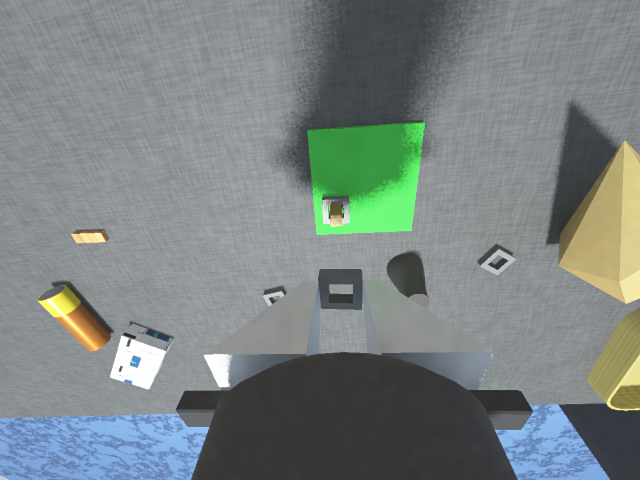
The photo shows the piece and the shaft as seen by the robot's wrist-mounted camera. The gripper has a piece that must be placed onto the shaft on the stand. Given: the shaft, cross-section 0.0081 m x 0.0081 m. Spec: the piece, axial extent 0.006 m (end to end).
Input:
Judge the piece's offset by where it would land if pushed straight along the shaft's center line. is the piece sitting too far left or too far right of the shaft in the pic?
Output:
too far right
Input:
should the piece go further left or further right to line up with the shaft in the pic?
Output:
further left
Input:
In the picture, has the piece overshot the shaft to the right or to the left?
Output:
It has overshot to the right.
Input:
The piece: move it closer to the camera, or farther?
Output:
Closer
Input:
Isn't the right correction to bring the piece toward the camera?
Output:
Yes
